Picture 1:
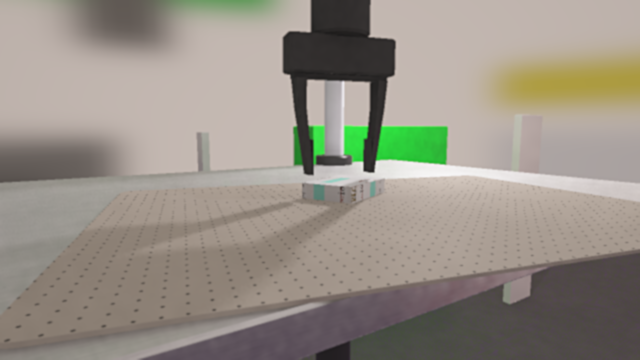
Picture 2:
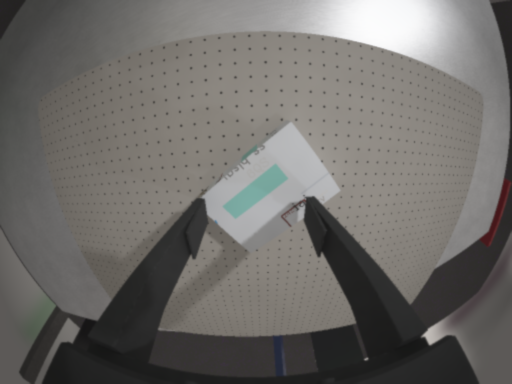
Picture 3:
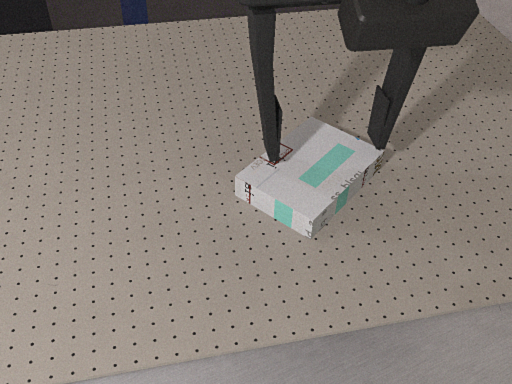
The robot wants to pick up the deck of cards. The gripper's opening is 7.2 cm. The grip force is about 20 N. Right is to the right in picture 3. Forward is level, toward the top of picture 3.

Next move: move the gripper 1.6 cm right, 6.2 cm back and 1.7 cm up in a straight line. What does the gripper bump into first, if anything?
Nothing
